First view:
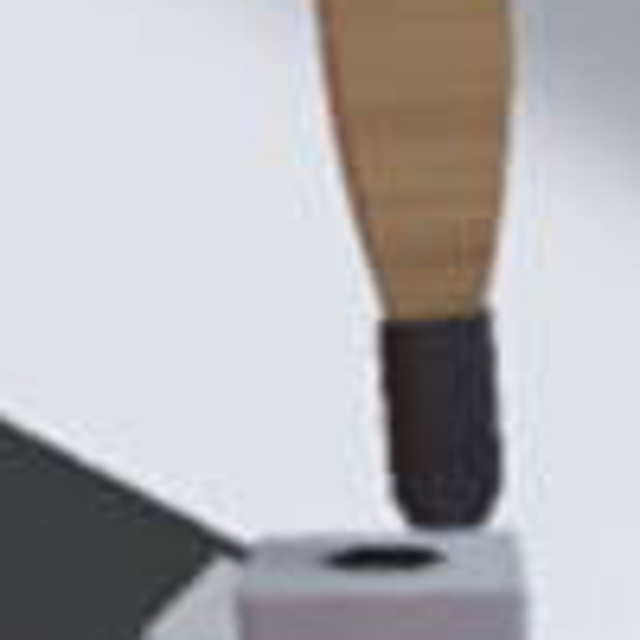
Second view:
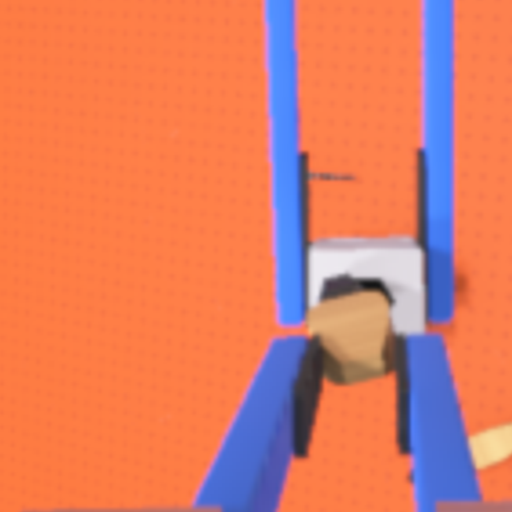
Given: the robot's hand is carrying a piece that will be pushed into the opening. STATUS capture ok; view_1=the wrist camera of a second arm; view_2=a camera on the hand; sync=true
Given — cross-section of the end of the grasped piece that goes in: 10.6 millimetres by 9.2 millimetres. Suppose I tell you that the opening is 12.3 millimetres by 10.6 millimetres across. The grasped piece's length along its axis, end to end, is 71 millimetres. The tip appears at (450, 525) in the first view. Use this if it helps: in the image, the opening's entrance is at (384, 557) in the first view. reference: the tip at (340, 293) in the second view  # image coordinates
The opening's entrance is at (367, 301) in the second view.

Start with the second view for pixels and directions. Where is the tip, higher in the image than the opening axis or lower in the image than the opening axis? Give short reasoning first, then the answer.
Tip at (340, 293), opening at (367, 301)
Gap along the axis ≈ 3.3 mm
Pushed straight in, it lands at (340, 290)
Its miss has a component of 11.0 px toward the top of the picture
Scale that way ≈ 4.5 px/mm
Offset = 11.0 / 4.5 = 2.4 mm
Final answer: Higher

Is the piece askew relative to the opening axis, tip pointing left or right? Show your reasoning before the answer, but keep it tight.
Tip at (340, 293)
50 mm back along its center line: (355, 342)
If it were straight, that would be at (341, 340)
The difference has a component of 13.3 px right
At about 5.78 px/mm, that's 13.3 / 5.78 = 2.3 mm
Its tail end leans asin(2.3 / 50) = 3° that way, so its tip points left
Final answer: Left
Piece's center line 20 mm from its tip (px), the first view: (432, 293)
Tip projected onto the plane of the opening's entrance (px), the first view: (451, 562)
